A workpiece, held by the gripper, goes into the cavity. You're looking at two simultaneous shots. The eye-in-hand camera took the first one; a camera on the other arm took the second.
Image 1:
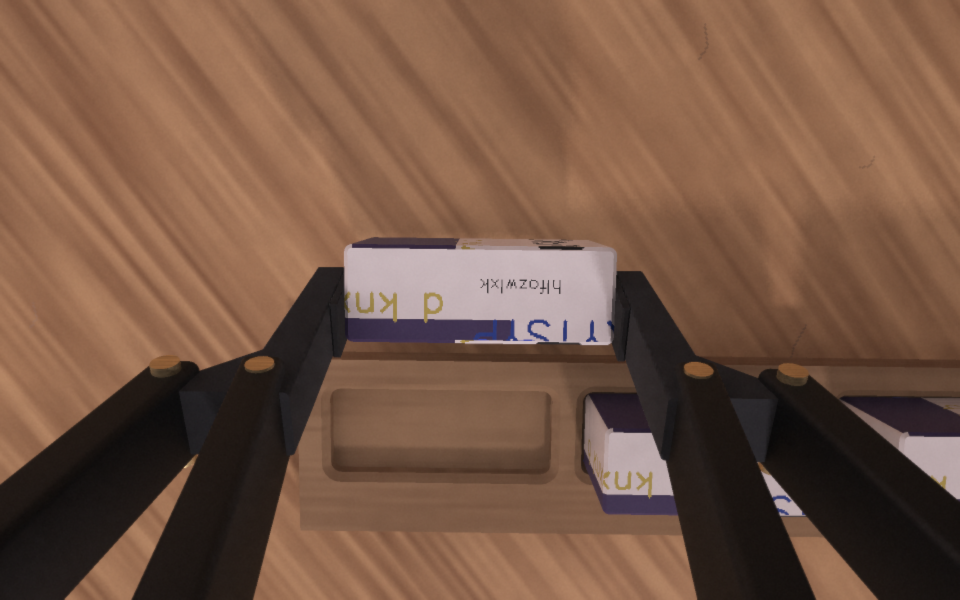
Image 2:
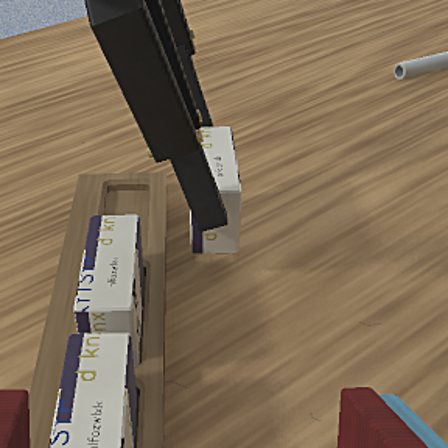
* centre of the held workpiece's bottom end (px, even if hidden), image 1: [480, 279]
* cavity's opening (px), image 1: [440, 434]
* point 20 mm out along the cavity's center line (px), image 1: [435, 460]
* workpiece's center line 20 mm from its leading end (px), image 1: [480, 288]
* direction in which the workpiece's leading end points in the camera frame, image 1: [0.00, -0.13, 0.99]
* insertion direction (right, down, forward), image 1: [0.00, -0.13, 0.99]
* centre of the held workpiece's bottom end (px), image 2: [211, 216]
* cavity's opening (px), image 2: [125, 213]
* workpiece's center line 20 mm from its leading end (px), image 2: [212, 180]
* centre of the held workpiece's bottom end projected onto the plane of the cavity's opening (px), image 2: [211, 222]
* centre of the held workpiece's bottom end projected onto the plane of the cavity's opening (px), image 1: [480, 278]
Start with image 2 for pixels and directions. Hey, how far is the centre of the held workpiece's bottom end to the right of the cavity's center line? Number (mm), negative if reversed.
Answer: 41.1
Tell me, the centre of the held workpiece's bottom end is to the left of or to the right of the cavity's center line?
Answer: right
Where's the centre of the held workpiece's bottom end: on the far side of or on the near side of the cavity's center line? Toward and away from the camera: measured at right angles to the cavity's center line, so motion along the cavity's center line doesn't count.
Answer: near side
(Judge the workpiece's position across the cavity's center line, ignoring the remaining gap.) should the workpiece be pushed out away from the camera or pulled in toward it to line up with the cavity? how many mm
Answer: pushed out away from the camera, 11.0 mm
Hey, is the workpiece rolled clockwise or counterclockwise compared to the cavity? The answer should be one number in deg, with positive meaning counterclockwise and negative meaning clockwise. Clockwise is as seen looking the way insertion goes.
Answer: 0
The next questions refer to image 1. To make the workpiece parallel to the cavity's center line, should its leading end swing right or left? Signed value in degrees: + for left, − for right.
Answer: 0
